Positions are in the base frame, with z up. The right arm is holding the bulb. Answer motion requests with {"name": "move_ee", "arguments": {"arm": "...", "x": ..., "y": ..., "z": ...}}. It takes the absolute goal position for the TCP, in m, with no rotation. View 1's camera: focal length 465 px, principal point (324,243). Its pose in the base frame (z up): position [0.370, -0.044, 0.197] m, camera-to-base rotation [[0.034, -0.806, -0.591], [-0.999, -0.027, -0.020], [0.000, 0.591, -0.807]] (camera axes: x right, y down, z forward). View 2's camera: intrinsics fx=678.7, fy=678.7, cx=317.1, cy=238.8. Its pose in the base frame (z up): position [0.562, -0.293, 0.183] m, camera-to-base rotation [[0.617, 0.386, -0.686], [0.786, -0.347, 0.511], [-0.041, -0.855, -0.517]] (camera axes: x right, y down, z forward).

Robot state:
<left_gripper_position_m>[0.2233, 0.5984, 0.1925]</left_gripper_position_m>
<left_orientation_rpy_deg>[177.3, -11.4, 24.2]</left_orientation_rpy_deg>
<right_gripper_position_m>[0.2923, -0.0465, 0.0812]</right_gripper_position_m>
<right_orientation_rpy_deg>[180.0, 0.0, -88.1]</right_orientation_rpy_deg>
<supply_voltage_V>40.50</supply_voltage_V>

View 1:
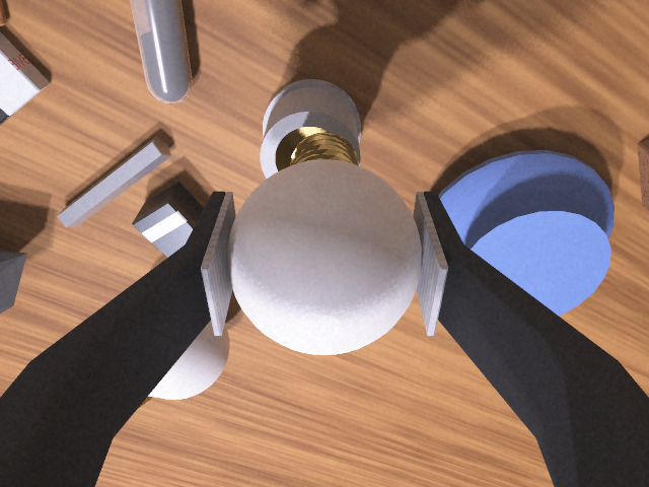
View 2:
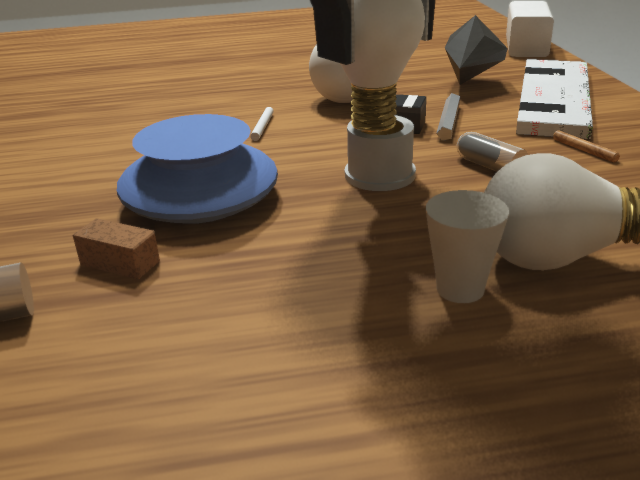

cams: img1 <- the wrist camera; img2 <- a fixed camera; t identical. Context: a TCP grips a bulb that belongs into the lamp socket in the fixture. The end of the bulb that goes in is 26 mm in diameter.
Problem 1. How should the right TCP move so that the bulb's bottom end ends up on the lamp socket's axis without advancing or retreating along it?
{"name": "move_ee", "arguments": {"arm": "right", "x": 0.2920, "y": -0.0411, "z": 0.0812}}

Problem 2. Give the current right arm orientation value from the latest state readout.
[180.0, 0.0, -88.1]

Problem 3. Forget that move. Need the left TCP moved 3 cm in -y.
{"name": "move_ee", "arguments": {"arm": "left", "x": 0.2233, "y": 0.5684, "z": 0.1925}}
